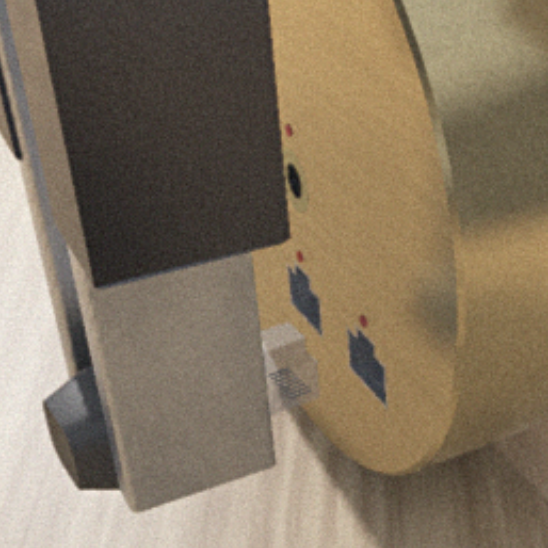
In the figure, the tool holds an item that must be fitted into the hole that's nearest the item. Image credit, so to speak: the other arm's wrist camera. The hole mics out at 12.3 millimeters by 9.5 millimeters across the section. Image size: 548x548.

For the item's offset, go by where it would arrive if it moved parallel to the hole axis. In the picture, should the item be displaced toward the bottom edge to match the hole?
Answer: Yes
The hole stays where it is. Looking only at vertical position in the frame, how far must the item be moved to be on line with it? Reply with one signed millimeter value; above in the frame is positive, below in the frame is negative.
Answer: -4.1 mm
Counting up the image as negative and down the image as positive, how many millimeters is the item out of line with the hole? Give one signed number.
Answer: -4.1 mm
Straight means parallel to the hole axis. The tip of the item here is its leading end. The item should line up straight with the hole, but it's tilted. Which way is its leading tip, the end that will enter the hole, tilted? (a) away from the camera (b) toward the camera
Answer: a
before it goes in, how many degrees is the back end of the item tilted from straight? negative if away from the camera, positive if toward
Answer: +2°
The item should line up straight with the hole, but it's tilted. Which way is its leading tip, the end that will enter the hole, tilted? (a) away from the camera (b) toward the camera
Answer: a
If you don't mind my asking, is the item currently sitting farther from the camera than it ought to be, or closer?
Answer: closer
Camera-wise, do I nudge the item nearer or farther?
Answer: farther
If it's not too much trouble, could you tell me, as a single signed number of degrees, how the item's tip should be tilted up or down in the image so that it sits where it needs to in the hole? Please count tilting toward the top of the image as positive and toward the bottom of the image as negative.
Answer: -2°
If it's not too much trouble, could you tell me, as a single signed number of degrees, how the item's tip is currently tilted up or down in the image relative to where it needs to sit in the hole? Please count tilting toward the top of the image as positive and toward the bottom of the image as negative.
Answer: +2°
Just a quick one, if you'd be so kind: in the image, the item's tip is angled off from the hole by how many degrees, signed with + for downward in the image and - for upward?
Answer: -2°
